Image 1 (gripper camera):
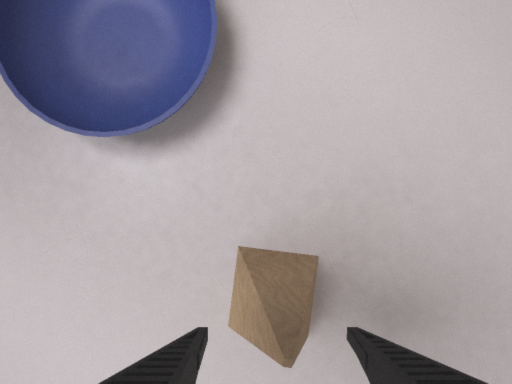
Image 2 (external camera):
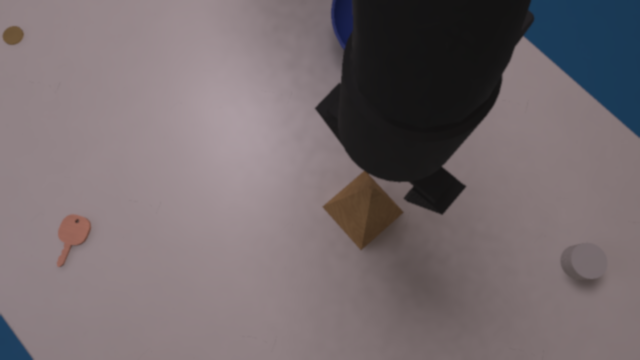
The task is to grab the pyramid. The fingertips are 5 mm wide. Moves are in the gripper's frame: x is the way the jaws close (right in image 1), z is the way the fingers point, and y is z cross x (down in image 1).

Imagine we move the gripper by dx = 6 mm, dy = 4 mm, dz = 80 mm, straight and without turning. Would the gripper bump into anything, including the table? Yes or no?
Yes
